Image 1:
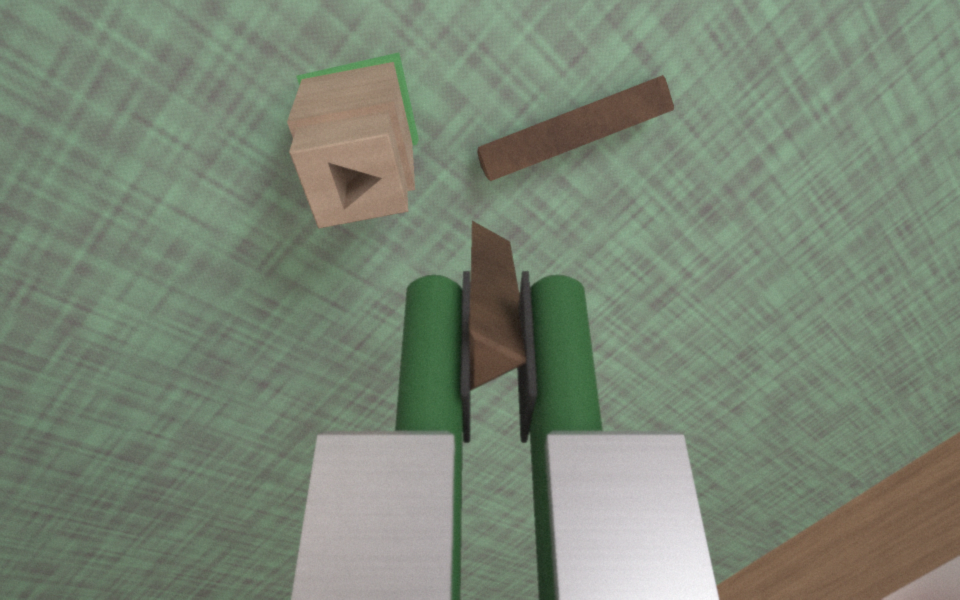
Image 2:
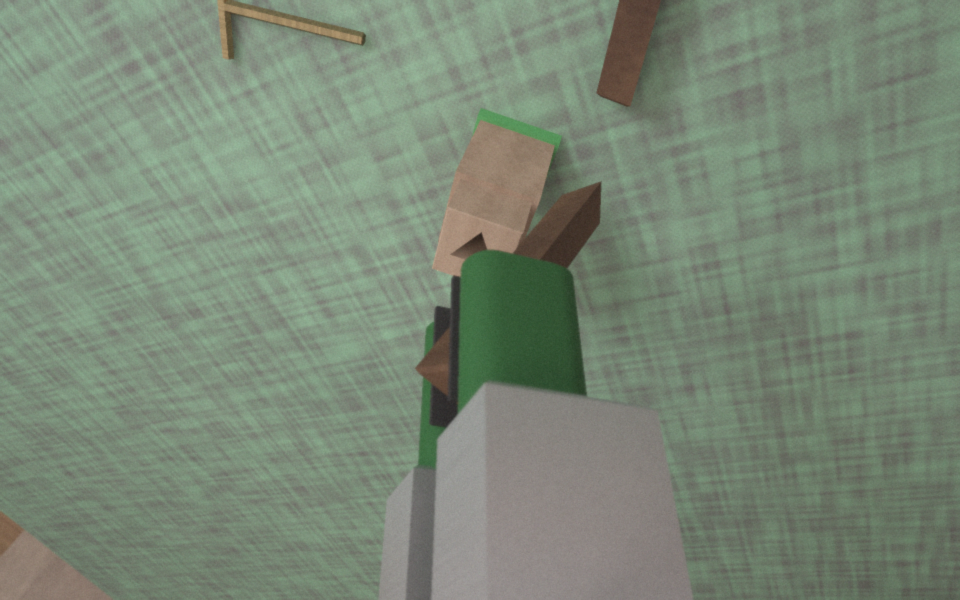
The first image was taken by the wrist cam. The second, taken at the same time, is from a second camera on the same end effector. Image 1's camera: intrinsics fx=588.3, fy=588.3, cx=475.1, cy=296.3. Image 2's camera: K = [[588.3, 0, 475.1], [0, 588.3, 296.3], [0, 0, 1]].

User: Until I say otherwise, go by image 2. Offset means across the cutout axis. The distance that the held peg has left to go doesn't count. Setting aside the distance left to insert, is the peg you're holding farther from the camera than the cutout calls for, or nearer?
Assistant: Nearer
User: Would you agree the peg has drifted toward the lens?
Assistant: Yes
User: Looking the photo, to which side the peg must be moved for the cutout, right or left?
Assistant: Left
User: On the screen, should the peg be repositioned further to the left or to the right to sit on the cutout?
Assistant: It should be repositioned further to the left.
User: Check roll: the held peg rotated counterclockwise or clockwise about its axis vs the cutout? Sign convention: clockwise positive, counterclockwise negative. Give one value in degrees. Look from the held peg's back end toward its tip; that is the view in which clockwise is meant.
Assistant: 9
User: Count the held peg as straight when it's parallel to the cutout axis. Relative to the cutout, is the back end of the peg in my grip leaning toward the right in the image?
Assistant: No
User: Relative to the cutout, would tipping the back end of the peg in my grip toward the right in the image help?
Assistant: Yes
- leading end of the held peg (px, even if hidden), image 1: (484, 240)
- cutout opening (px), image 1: (351, 184)
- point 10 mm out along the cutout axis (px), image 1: (349, 203)
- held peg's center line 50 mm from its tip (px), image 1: (488, 313)
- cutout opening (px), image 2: (475, 252)
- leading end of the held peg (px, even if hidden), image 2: (588, 198)
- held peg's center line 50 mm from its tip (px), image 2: (497, 314)
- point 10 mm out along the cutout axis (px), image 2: (467, 273)
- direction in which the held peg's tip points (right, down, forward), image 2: [0.50, -0.59, 0.63]
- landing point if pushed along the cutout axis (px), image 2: (589, 194)
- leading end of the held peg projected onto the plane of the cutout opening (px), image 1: (483, 237)
